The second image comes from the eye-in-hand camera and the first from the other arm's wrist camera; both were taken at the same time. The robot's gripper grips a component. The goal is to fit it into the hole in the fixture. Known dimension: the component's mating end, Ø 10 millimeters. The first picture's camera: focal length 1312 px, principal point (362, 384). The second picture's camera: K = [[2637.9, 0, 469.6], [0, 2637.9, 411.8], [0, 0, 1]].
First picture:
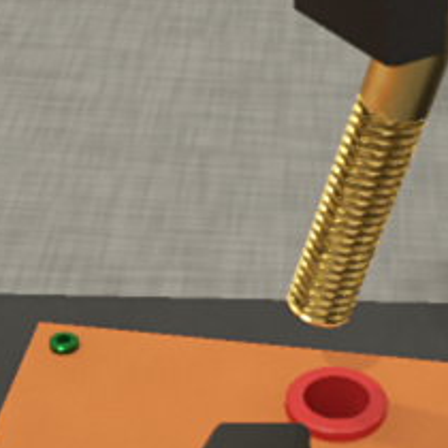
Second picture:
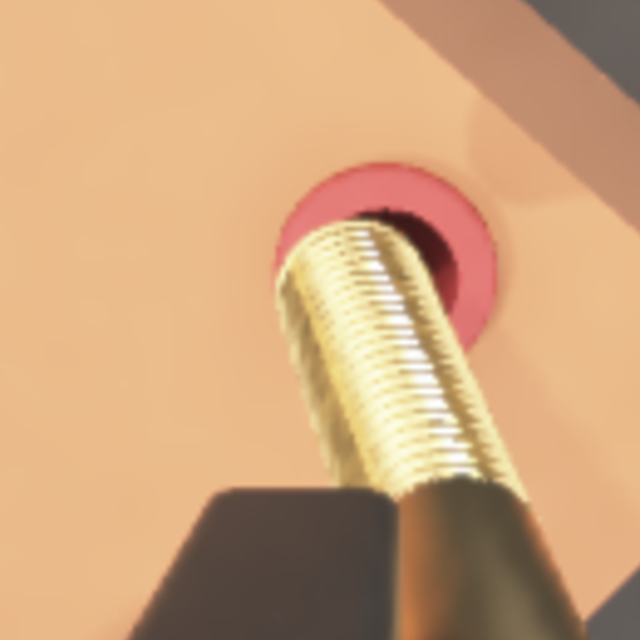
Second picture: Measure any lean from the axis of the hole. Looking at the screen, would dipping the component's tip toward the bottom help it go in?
Yes

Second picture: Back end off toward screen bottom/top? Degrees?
Toward screen bottom, 8°

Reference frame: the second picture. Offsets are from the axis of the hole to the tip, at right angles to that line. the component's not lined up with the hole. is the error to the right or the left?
to the left

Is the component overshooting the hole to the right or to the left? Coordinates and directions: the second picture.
left

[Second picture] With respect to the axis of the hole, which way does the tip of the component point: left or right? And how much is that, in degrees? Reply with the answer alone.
11° left

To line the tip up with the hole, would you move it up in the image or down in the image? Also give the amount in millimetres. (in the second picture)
4 mm down
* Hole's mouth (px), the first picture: (336, 397)
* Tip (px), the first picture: (318, 307)
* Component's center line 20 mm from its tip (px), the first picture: (359, 196)
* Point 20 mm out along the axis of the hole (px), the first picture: (344, 292)
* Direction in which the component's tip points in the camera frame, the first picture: [-0.31, 0.73, 0.61]
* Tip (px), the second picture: (350, 288)
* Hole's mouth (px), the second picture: (385, 280)
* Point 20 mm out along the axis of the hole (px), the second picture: (375, 364)
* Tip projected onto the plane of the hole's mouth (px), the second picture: (360, 227)
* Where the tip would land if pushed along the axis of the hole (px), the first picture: (313, 387)
